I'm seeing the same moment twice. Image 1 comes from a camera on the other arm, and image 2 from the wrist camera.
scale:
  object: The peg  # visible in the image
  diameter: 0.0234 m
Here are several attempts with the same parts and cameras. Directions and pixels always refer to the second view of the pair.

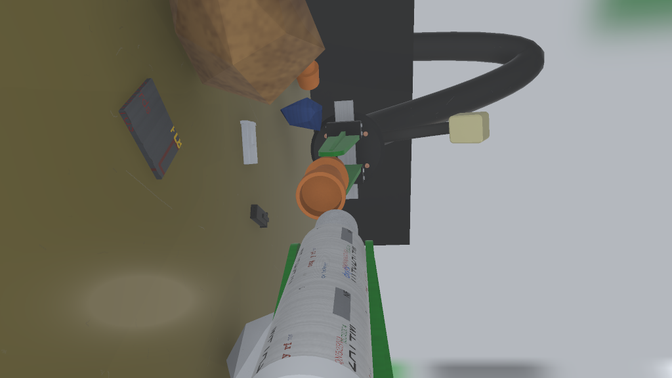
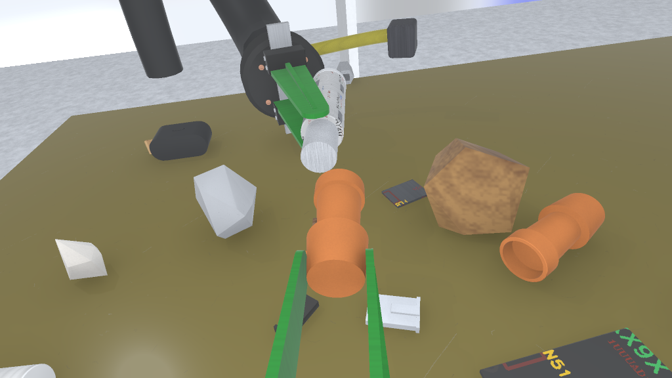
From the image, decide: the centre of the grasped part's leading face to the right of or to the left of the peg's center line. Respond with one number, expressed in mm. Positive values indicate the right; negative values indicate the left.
14.9

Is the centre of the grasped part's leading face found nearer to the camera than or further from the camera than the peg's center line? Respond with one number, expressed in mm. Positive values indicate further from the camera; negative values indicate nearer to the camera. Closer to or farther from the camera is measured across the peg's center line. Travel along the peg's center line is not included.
7.3

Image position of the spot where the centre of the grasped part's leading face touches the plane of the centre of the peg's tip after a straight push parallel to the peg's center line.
[340, 169]

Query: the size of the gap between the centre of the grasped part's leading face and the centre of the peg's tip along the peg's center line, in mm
21.1 mm

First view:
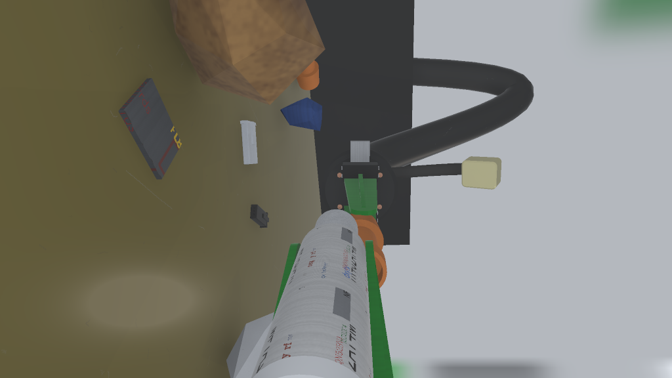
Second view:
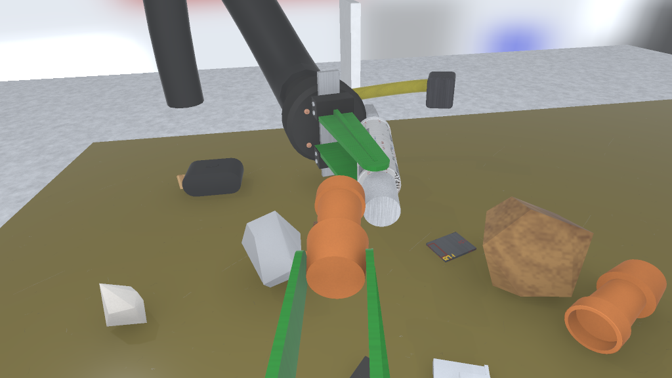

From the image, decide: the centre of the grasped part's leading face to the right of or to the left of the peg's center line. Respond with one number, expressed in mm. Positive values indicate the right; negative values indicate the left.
-25.4

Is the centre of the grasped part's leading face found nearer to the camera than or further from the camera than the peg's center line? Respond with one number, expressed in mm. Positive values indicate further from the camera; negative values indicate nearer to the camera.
-12.7

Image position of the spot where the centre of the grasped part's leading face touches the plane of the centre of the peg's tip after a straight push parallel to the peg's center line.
[340, 196]

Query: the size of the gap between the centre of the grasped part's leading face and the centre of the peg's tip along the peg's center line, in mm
0.3 mm

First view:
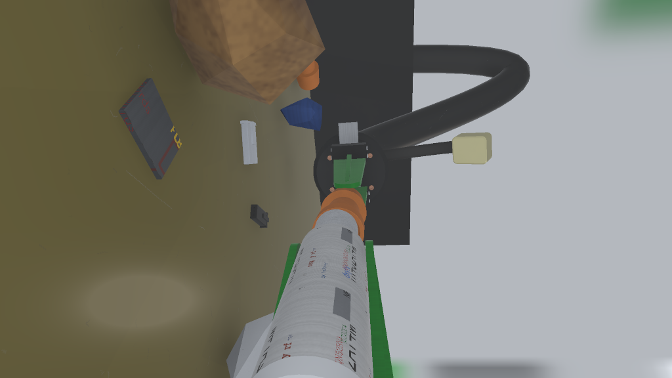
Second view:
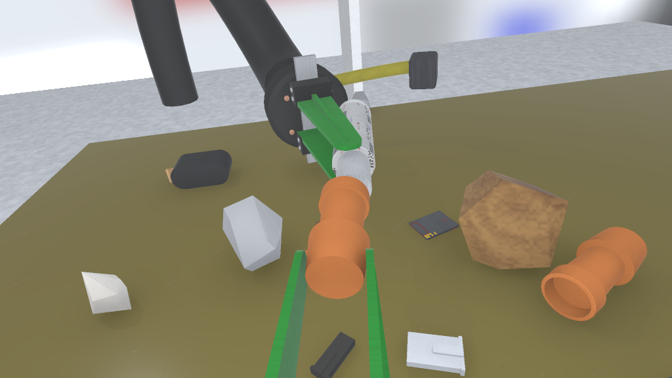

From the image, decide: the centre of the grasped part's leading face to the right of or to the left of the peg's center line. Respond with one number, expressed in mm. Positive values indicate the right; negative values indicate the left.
-4.9

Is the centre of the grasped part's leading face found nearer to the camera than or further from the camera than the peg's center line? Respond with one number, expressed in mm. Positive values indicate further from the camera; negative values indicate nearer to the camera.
0.2

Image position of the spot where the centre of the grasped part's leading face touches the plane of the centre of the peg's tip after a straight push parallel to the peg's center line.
[345, 190]

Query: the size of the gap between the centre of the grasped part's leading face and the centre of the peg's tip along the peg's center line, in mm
7.7 mm

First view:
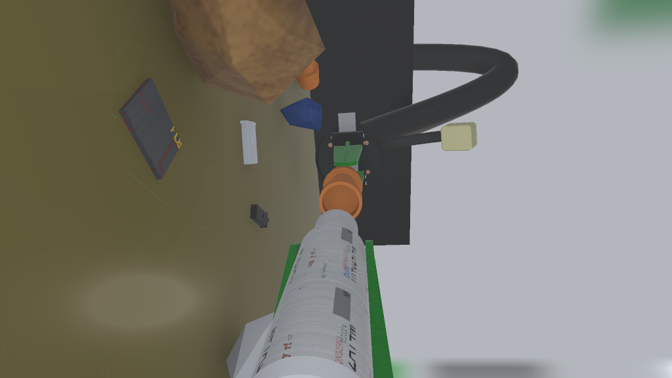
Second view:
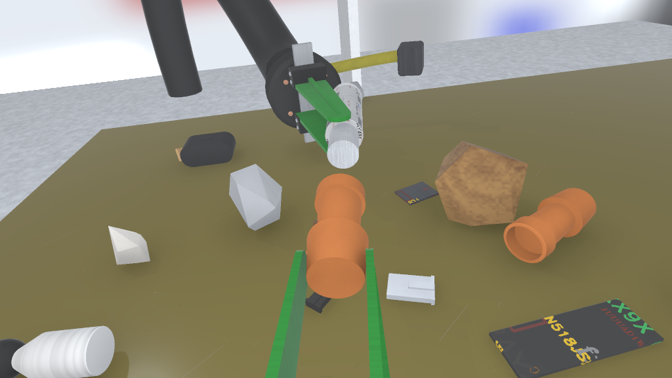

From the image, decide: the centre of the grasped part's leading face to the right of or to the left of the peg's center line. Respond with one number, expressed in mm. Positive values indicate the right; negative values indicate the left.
0.0

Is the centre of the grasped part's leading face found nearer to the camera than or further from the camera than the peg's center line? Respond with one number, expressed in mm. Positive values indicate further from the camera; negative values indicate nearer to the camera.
0.0

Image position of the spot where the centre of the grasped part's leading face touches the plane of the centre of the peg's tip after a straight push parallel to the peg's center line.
[343, 154]

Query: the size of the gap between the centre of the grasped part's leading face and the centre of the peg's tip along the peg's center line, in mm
51.7 mm

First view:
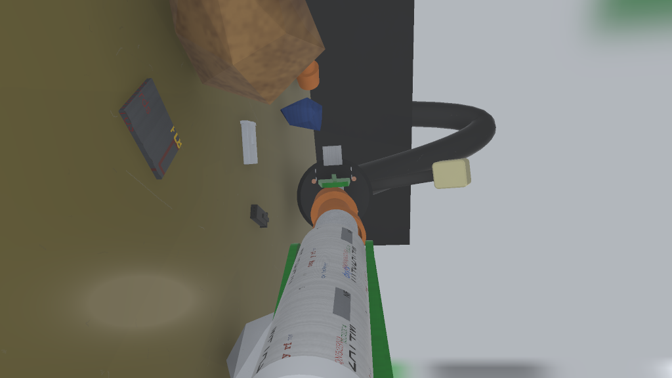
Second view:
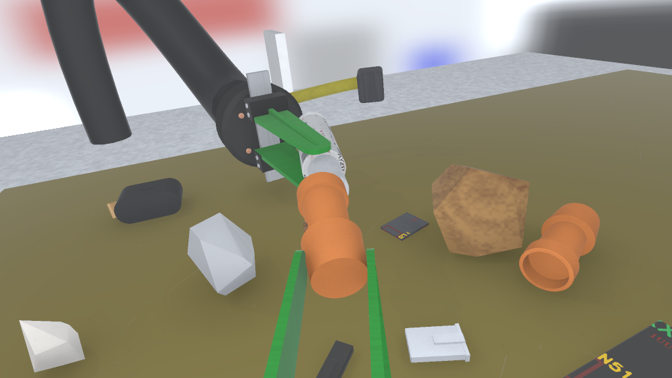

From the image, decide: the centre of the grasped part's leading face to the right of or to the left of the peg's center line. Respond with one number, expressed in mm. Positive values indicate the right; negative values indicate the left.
-5.7

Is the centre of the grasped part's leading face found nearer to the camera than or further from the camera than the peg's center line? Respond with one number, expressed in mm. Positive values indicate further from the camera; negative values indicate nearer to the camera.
-2.0

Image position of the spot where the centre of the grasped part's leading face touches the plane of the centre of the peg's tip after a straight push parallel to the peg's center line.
[320, 191]

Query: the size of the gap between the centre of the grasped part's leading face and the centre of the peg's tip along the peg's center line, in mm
2.0 mm

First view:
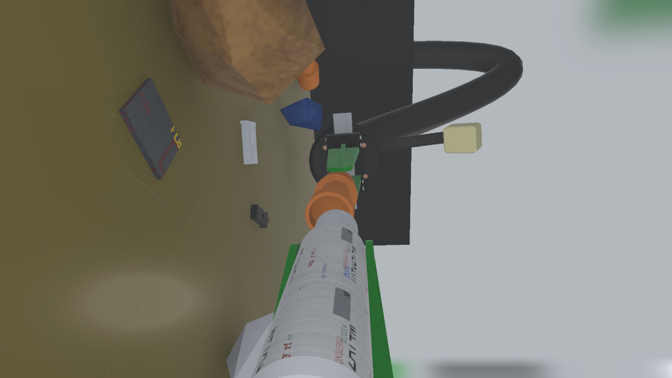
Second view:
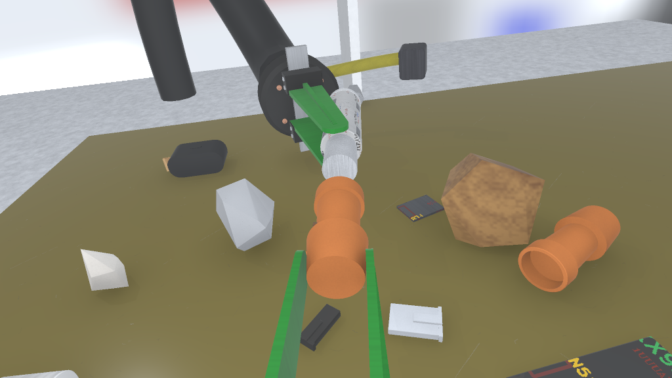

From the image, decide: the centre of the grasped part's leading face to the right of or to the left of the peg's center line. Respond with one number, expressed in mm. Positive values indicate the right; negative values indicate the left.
1.2

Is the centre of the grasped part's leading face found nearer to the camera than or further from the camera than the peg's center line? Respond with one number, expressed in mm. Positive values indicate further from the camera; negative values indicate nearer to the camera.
5.5

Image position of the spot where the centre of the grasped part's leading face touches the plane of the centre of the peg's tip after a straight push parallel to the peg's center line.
[340, 177]

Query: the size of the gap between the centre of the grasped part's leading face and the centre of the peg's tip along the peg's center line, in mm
23.5 mm
